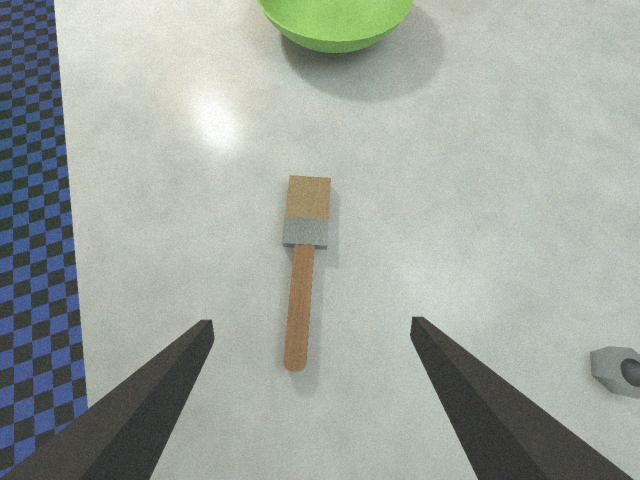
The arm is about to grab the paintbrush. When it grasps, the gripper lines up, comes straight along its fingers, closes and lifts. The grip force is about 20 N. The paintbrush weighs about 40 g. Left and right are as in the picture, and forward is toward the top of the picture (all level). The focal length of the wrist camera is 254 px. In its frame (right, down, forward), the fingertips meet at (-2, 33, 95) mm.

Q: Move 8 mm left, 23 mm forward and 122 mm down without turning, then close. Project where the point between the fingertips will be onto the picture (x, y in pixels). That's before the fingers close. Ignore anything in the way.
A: (303, 298)

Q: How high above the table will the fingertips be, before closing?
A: 9 mm

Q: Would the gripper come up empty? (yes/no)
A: no

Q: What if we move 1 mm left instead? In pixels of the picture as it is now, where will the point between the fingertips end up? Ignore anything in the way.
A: (309, 327)

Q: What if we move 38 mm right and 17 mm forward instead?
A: (407, 283)

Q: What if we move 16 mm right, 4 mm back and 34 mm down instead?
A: (344, 335)

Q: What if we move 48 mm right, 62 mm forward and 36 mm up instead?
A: (463, 123)

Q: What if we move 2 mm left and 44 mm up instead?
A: (302, 329)

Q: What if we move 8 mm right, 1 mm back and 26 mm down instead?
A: (329, 328)

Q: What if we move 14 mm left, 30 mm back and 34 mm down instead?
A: (283, 394)

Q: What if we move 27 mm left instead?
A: (240, 327)
